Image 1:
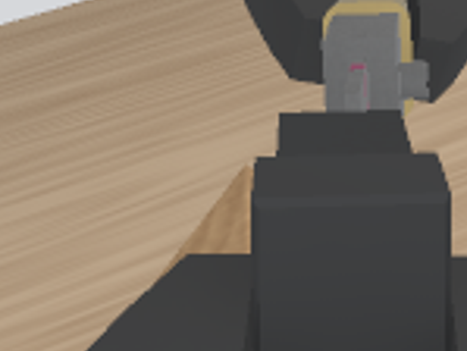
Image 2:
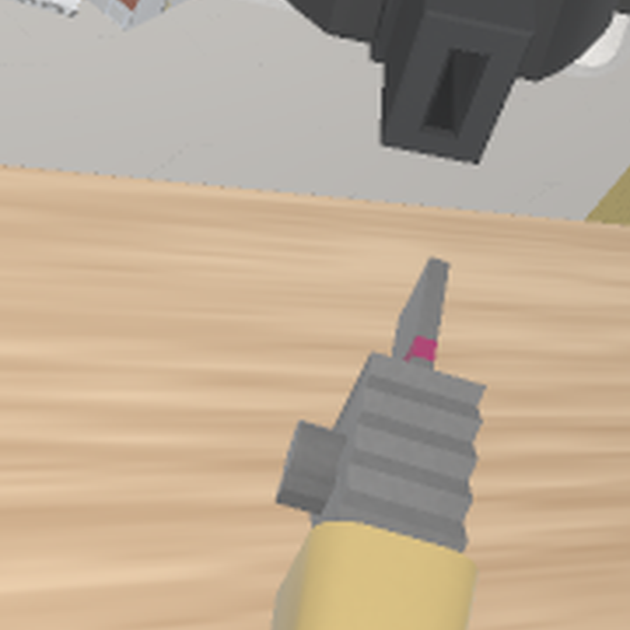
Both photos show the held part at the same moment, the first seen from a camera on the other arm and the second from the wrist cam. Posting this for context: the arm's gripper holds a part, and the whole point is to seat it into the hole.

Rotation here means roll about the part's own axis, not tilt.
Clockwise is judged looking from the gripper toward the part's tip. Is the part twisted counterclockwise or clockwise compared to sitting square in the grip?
Clockwise
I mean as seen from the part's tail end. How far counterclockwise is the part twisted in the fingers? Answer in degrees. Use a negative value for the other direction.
-14
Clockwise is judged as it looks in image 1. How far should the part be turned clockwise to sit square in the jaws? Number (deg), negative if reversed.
14
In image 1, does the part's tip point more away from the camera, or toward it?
Toward
